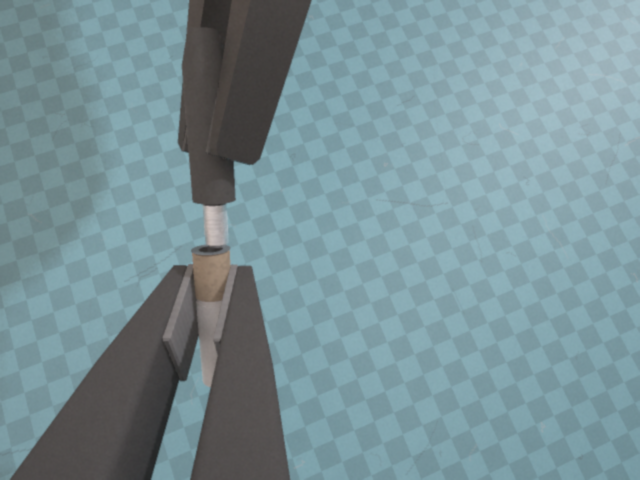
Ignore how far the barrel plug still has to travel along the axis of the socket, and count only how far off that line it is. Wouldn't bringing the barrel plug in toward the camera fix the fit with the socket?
No
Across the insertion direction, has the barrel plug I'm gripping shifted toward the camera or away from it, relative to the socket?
It has shifted toward the camera.
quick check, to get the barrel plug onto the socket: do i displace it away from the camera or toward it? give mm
away from the camera, 1.6 mm
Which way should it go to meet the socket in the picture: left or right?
Left
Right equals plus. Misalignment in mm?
1.6 mm
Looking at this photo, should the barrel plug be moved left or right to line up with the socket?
It should be moved left.
